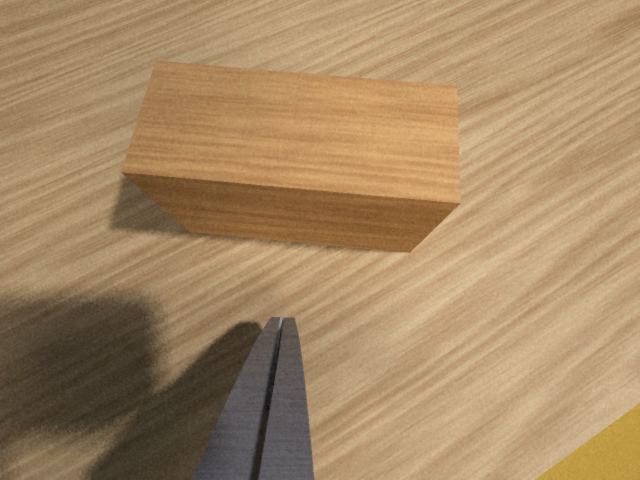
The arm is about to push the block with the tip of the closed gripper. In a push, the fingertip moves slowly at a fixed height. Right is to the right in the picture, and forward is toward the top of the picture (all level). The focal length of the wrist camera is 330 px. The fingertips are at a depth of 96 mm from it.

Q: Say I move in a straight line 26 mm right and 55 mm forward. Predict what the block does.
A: It slides, and turns counterclockwise by about 35° (seen from above).
